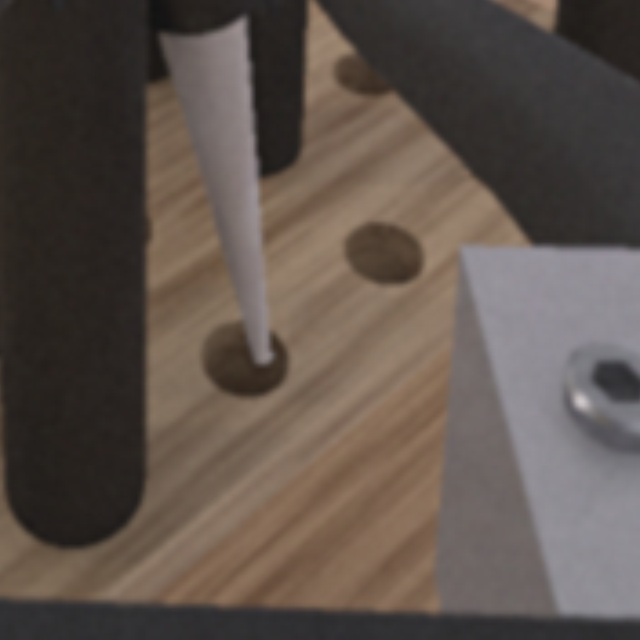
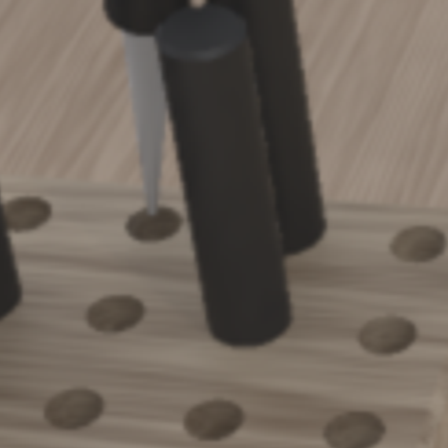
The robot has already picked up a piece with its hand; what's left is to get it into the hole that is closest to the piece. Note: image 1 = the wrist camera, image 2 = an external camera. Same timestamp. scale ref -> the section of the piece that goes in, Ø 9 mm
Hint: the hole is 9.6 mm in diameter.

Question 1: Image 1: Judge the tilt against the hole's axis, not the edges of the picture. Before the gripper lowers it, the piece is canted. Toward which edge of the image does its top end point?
Left
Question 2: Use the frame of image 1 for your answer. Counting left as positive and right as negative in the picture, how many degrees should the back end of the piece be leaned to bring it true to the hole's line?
-9°
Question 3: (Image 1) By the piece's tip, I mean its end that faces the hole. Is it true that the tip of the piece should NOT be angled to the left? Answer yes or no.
no
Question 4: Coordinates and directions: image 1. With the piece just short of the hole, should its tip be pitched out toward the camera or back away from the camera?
Out toward the camera
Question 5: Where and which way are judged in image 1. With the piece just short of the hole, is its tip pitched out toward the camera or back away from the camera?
Back away from the camera
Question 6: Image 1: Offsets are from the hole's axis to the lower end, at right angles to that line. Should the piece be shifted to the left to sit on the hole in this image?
Yes
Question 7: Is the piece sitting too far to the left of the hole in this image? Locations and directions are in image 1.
No
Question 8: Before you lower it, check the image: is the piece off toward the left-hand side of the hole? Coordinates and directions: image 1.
No
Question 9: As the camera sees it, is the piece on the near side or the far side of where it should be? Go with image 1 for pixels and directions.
the near side
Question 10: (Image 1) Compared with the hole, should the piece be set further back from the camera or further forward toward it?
Further back
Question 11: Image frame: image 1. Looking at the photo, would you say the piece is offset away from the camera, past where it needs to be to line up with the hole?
No
